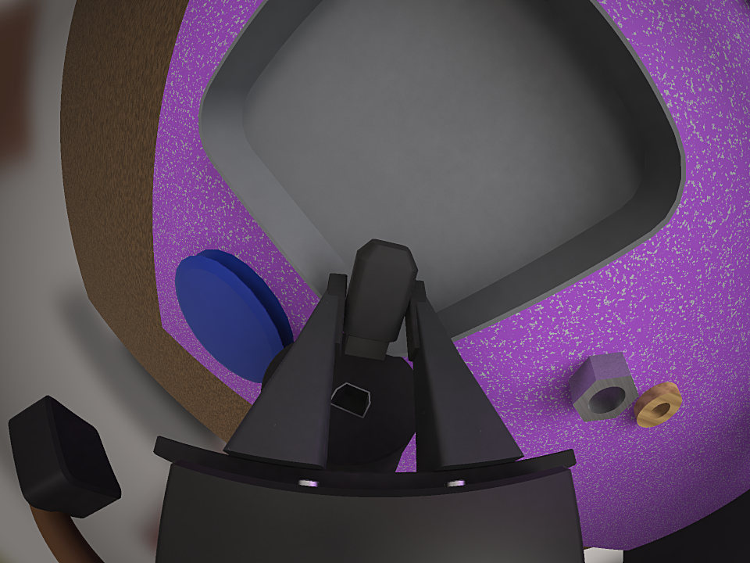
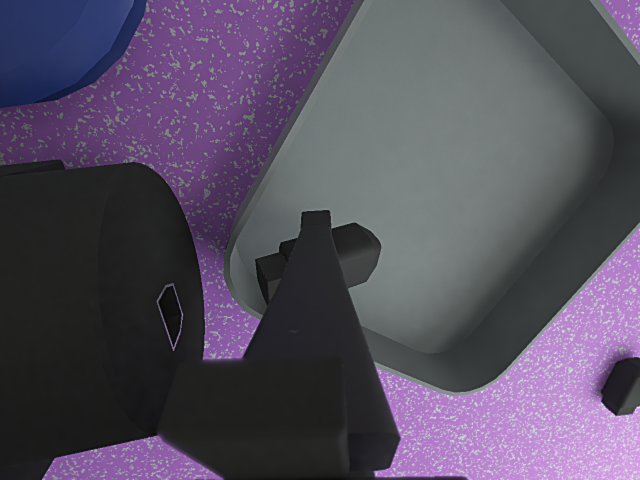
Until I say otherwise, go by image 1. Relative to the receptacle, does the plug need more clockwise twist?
Yes.
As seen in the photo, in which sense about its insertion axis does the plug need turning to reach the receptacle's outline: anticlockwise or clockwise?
clockwise
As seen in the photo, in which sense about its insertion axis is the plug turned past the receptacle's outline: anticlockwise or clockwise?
anticlockwise
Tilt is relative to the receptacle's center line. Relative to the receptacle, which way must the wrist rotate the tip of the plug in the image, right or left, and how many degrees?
Right, 2 degrees
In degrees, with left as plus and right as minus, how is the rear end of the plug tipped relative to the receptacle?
-2°
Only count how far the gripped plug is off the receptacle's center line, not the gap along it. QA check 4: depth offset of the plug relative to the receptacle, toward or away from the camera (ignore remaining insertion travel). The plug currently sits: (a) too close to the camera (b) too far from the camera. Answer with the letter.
b
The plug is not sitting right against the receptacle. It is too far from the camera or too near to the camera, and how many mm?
Too far from the camera, by 7 mm.
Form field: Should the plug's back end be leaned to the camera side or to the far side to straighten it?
The back end should be leaned 15° to the camera side.
